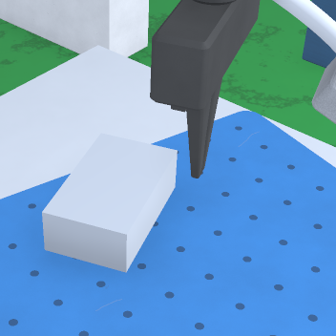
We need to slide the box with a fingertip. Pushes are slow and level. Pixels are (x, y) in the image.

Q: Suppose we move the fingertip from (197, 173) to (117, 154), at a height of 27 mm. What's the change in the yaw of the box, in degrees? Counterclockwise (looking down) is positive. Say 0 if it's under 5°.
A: 35
